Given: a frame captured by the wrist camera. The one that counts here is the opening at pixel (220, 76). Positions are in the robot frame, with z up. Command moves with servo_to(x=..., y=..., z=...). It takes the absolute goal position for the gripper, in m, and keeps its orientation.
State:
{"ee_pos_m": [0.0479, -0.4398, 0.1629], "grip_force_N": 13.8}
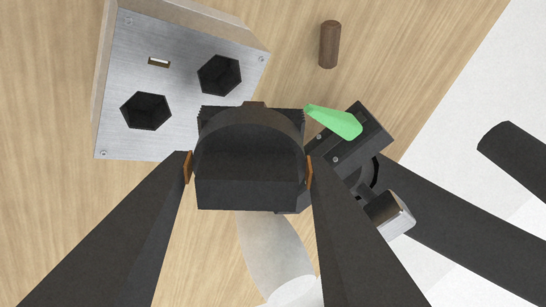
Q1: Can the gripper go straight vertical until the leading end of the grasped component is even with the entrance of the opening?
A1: servo_to(x=0.0479, y=-0.4398, z=0.1404)
